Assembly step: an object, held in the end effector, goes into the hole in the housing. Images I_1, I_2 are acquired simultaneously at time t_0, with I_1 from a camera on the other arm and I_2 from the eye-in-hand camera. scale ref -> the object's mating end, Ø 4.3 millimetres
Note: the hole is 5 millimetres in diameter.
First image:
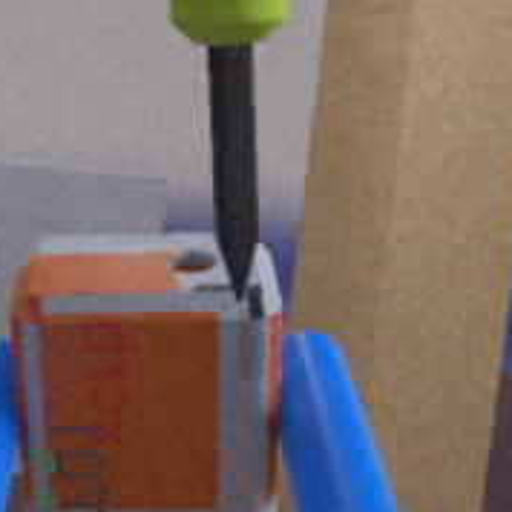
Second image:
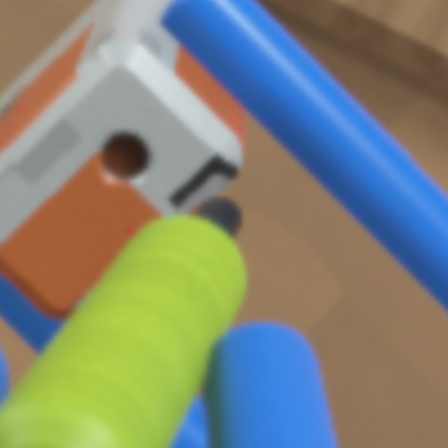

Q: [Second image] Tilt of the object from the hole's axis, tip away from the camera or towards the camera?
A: Away
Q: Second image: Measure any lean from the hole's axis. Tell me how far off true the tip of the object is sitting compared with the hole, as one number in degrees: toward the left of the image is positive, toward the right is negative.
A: -8°
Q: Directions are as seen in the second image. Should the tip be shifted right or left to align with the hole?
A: Left
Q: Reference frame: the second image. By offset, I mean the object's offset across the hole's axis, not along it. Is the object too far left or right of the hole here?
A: right
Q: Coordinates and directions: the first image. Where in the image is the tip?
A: x=239, y=300
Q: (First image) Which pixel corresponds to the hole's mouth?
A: x=190, y=260
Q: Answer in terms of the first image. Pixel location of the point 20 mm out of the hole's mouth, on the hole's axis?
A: x=188, y=77
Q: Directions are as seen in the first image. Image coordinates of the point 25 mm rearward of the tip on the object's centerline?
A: x=229, y=42
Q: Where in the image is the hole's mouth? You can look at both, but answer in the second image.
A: x=124, y=158
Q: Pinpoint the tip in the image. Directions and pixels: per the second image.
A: x=230, y=202
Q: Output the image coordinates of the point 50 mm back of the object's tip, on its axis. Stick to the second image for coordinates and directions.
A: x=128, y=364
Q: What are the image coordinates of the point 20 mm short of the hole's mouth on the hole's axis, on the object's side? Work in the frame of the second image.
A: x=107, y=225
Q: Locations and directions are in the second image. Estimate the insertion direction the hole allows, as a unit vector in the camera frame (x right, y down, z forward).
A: [0.12, -0.29, 0.95]
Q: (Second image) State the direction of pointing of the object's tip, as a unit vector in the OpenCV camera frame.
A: [0.25, -0.21, 0.95]
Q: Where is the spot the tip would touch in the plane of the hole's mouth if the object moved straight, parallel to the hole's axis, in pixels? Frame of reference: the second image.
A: x=230, y=200
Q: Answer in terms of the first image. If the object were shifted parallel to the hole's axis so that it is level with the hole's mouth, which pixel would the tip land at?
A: x=239, y=304
